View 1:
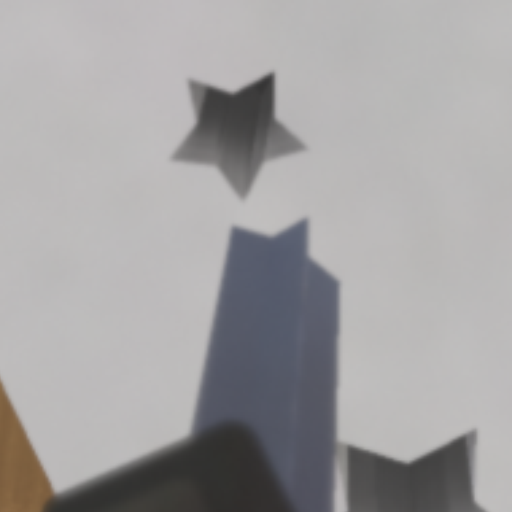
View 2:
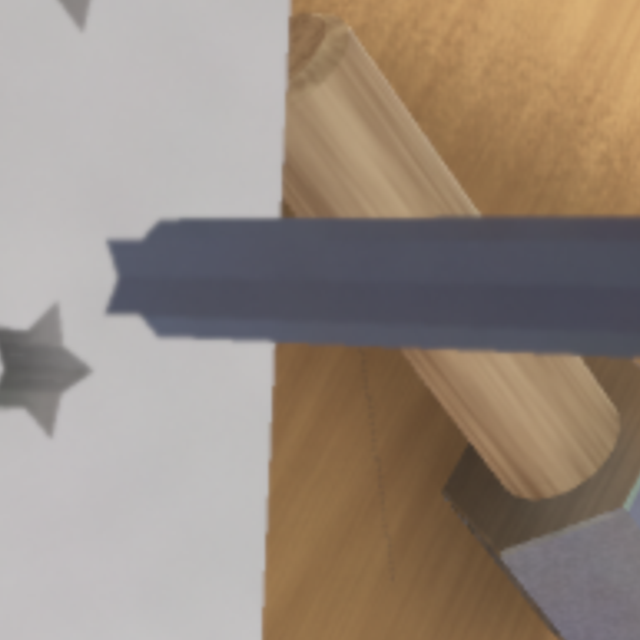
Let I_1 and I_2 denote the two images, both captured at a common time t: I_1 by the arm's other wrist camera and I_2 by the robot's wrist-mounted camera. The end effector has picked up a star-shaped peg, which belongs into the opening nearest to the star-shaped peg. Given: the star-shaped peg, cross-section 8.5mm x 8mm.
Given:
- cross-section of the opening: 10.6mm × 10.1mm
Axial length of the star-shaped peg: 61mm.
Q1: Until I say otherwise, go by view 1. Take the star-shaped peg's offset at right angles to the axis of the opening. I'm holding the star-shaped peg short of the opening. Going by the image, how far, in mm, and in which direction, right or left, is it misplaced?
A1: 4 mm, right
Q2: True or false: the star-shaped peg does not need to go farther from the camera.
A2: True
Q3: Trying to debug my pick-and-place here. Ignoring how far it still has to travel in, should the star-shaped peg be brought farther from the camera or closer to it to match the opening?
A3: Closer
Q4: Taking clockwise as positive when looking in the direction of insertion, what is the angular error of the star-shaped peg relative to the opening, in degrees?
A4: -2°
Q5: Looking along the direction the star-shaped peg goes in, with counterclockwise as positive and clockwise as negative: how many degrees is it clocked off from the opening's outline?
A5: 2°
